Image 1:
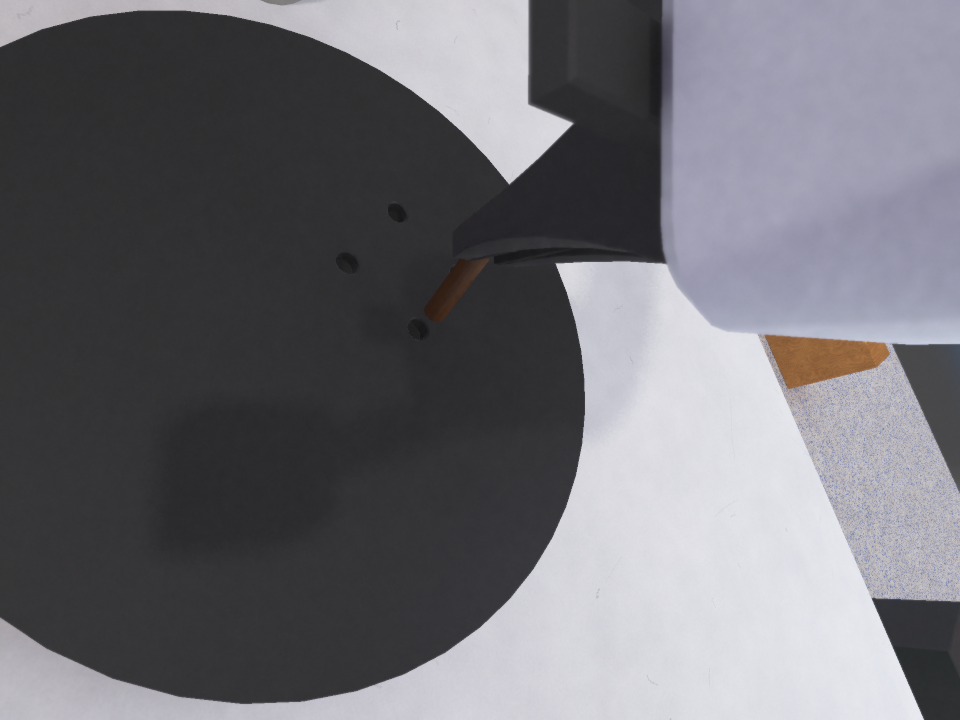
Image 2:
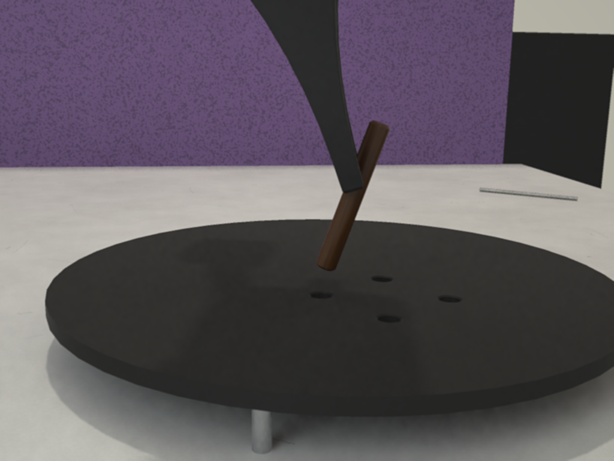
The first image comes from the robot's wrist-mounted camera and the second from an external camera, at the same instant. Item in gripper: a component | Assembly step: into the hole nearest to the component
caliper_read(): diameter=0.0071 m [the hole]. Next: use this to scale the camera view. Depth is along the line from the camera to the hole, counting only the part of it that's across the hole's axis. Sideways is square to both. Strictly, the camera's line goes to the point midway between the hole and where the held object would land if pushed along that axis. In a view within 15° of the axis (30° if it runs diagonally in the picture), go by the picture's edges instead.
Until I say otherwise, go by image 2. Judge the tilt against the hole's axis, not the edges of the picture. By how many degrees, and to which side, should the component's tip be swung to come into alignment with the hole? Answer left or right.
19 degrees, right
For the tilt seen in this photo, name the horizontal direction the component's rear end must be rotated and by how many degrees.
Left, 19°
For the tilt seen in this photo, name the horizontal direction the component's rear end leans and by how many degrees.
Right, 19°
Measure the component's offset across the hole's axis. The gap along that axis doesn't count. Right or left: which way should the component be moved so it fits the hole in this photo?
left
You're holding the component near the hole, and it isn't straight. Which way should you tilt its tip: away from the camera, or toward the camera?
toward
